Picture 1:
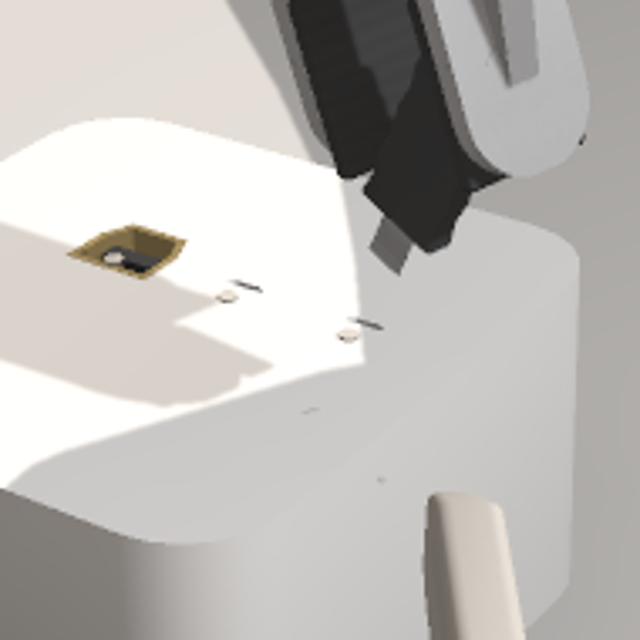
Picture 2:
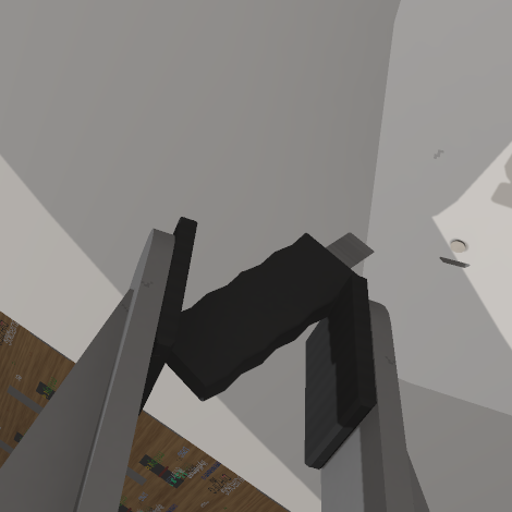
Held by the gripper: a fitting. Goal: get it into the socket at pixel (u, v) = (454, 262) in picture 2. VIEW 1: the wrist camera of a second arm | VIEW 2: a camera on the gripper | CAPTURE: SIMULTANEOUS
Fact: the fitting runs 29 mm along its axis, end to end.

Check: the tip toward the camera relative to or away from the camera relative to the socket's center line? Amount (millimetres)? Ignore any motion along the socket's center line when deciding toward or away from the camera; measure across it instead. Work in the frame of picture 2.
toward, 10.3 mm

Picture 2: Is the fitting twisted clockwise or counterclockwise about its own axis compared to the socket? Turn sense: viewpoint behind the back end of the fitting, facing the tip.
clockwise

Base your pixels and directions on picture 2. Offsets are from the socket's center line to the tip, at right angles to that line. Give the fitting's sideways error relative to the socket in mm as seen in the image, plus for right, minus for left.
-11.9 mm

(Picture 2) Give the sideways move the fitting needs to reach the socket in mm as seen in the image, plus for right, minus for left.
+11.9 mm

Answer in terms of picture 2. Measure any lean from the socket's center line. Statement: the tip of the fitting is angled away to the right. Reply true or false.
true

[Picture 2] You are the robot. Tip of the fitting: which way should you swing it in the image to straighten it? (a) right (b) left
b
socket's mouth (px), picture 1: (366,323)
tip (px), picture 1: (385,261)
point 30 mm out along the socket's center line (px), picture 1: (364,47)
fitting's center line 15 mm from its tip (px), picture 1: (438,142)
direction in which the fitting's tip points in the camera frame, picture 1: [-0.26, 0.72, 0.64]
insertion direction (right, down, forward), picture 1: [0.04, 0.90, 0.44]
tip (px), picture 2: (361,243)
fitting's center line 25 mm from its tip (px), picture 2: (207,346)
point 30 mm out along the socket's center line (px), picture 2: (400,424)
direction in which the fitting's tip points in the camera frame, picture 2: [0.74, -0.42, 0.53]
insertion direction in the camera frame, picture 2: [0.41, -0.58, 0.70]
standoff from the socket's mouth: 15.2 mm
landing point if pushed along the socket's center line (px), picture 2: (394,177)
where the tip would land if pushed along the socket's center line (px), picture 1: (386,403)

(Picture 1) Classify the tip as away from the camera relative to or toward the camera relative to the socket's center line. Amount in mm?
toward, 15.7 mm

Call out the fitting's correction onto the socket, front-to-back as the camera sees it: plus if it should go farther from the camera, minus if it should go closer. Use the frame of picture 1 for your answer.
+15.7 mm

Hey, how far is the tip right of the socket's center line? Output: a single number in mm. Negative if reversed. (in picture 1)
1.9

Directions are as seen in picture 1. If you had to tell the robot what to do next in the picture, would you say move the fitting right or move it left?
I'd say move it left.
